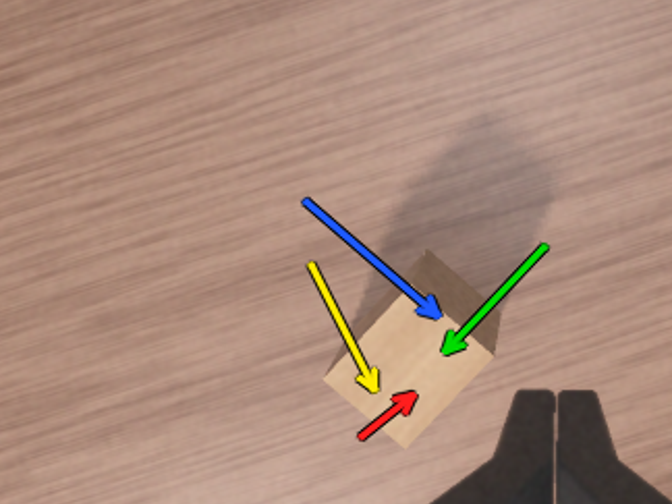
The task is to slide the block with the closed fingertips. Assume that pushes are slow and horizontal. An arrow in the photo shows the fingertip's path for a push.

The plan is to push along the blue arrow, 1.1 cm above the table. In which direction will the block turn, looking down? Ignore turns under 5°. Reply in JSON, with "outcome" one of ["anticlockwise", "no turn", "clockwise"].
{"outcome": "clockwise"}
